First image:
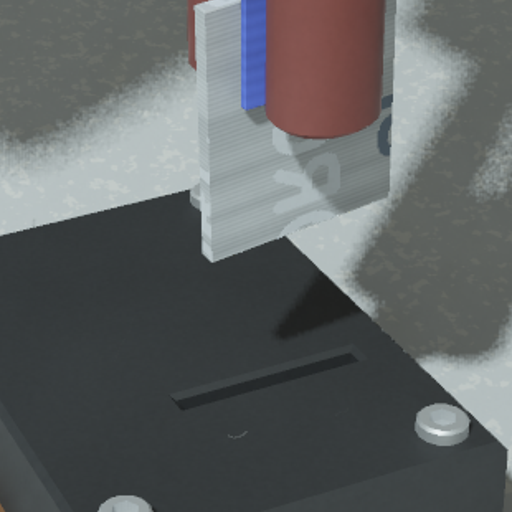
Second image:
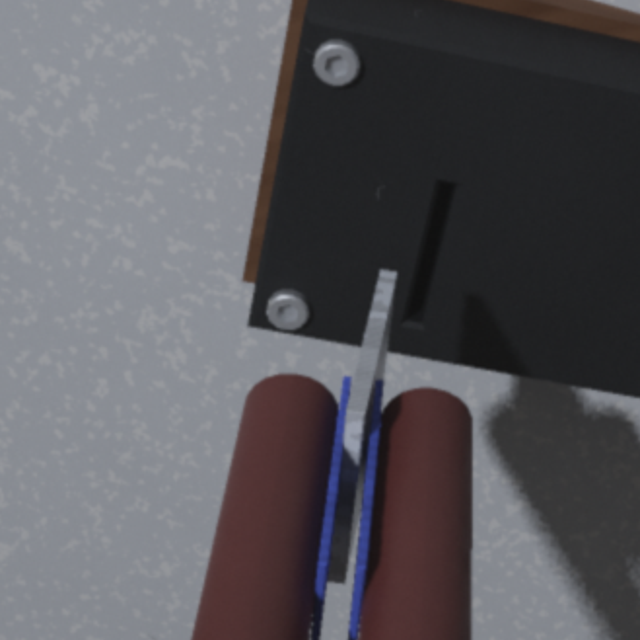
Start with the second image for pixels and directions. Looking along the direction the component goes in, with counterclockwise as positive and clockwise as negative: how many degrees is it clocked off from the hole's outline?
5°

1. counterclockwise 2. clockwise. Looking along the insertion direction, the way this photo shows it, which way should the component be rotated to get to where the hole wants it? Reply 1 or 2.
2

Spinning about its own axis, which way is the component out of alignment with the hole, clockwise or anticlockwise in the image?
It's out anticlockwise.

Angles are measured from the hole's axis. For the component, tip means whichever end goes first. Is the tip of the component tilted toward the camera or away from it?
away

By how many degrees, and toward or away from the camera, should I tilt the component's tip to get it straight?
3 degrees, toward the camera.

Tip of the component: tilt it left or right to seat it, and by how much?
Left by 4°

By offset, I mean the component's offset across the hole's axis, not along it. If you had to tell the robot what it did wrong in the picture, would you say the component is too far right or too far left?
I'd say it's too far left.

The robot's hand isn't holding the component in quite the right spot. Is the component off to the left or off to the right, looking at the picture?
It's off to the left.

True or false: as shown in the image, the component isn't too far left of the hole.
False
